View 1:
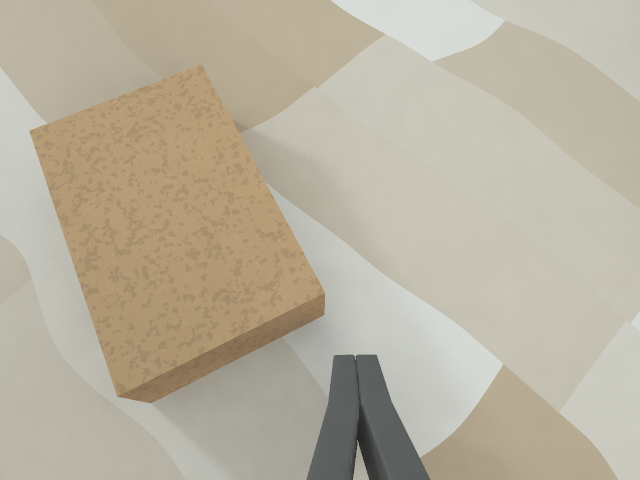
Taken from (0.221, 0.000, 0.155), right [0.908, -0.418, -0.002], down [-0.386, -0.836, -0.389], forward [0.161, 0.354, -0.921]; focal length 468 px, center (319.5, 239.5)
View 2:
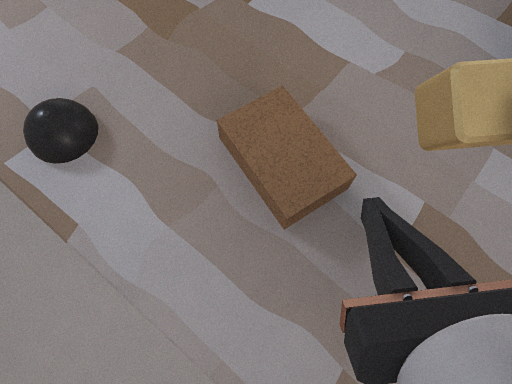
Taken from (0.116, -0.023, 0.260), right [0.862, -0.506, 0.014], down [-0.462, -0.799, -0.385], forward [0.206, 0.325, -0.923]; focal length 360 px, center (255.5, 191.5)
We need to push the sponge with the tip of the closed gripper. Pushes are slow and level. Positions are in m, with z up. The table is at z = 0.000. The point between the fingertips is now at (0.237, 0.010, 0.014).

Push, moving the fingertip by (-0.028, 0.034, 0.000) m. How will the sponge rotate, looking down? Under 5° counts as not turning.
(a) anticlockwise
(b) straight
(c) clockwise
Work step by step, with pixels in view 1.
The push goes from (354, 377) to (225, 313).
In view 1, it goes mostly left.
The center of mass is at (178, 223).
The push's line passes below the center of mass.
Pushing left, below the center of mass, turns it clockwise.
Answer: c
